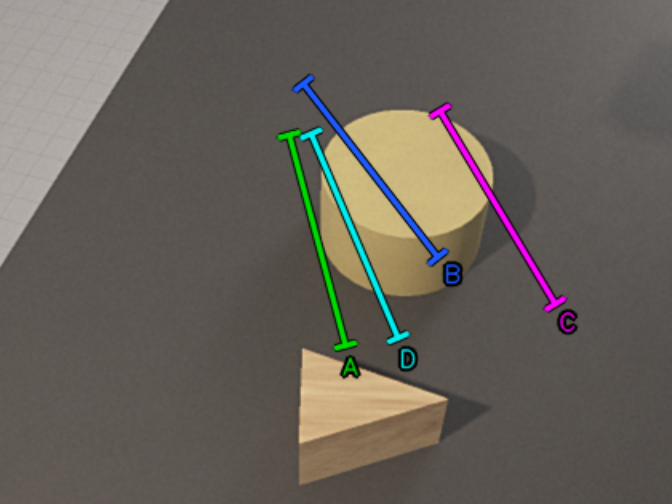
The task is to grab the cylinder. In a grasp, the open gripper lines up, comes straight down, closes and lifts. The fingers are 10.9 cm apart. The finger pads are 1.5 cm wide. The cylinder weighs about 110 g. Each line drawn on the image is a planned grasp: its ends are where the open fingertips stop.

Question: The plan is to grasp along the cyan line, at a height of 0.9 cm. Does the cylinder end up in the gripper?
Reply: Yes
